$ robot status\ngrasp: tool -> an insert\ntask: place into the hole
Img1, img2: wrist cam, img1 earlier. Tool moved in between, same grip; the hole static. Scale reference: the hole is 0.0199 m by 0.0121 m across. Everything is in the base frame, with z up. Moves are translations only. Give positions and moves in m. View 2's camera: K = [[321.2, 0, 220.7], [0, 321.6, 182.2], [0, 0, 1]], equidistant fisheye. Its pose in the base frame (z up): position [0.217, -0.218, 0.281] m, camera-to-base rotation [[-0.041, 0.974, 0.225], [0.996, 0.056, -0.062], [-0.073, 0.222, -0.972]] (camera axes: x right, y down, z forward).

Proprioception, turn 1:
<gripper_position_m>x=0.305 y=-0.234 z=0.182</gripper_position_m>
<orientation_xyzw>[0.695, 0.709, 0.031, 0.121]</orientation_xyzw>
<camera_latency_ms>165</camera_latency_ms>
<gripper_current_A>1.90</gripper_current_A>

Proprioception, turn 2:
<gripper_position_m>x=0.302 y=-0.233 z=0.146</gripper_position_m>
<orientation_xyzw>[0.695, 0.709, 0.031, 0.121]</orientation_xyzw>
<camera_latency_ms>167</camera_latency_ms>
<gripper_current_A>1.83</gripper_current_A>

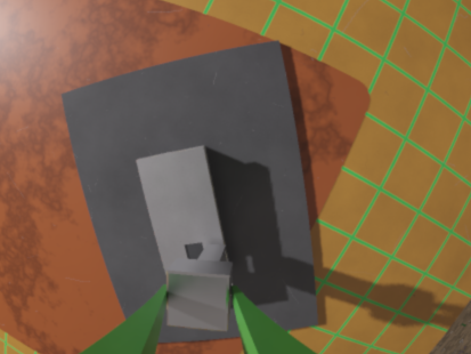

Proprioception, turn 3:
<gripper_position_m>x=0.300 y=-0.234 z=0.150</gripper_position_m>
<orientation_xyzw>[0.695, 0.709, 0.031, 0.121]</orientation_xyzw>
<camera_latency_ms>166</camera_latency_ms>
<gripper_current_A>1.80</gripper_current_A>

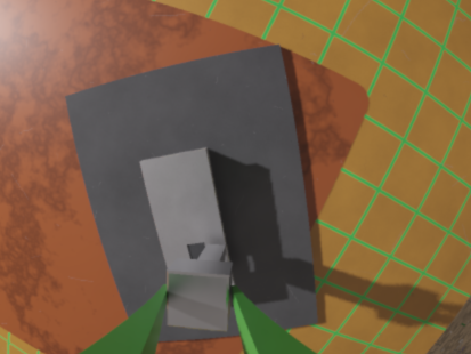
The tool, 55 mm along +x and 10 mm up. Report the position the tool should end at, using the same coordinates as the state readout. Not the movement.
x=0.355 y=-0.234 z=0.160
